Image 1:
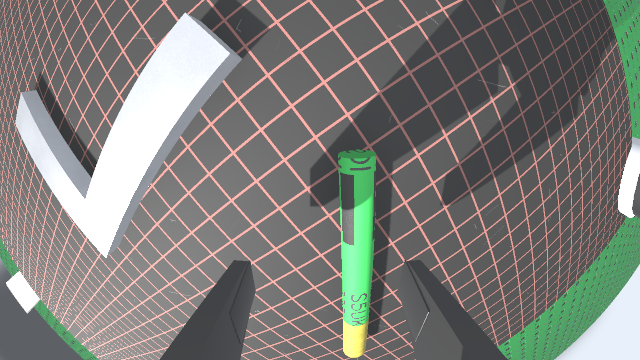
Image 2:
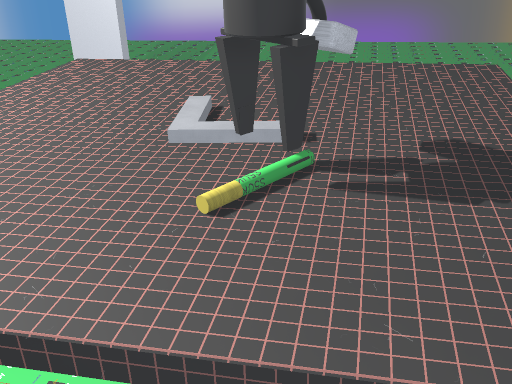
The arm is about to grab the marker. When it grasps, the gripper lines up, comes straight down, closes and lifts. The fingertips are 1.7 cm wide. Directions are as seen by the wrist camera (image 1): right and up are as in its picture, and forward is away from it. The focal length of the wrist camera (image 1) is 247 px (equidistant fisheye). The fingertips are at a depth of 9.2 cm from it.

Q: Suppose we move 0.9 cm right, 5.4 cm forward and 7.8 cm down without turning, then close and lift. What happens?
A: It's held firmly, and lifts cleanly.

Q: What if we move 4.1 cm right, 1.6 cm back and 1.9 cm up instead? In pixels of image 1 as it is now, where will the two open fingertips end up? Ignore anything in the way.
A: (364, 241) and (507, 231)

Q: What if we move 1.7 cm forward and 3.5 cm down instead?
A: (267, 325) and (383, 324)

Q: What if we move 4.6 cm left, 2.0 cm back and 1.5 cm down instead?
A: (141, 311) and (283, 337)

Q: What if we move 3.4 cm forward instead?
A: (269, 252) and (381, 253)

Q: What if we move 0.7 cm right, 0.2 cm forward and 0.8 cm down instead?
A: (271, 292) and (412, 288)

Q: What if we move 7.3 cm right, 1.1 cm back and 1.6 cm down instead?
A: (434, 317) and (532, 291)

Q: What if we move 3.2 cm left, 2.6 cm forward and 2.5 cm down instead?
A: (214, 295) and (322, 303)
